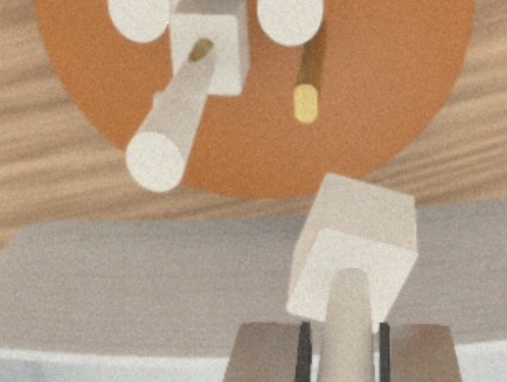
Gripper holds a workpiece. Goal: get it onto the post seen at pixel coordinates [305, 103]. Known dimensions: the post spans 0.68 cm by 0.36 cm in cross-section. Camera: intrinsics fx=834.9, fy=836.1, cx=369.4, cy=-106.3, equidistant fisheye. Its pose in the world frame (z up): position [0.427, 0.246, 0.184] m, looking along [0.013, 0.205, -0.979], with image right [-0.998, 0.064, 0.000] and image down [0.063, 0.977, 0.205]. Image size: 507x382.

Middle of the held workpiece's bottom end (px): [352, 226]
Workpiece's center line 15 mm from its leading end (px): [349, 302]
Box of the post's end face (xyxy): [294, 84, 317, 122]
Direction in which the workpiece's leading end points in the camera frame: [0.01, -0.28, 0.96]
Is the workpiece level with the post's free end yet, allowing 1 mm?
No
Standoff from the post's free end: 2.30 cm
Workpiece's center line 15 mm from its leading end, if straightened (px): [350, 295]
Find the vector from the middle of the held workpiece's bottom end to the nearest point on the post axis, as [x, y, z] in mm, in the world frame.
[7.2, -7.8, 0.0]
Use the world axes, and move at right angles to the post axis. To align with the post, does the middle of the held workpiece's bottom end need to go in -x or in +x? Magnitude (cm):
+x, 0.72 cm
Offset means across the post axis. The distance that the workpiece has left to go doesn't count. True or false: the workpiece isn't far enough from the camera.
False
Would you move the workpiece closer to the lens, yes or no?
Yes
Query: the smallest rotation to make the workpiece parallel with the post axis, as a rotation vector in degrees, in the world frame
[5, -1, 0]
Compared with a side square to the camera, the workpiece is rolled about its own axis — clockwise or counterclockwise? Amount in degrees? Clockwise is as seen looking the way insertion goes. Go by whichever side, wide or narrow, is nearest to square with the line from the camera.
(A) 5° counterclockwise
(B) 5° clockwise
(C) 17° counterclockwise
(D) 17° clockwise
D
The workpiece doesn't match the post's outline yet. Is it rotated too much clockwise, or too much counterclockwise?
It's rotated too much clockwise.
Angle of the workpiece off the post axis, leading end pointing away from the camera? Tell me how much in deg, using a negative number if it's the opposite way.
-5
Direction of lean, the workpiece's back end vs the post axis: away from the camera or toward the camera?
Away
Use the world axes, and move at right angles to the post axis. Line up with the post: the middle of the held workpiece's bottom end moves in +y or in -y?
-y
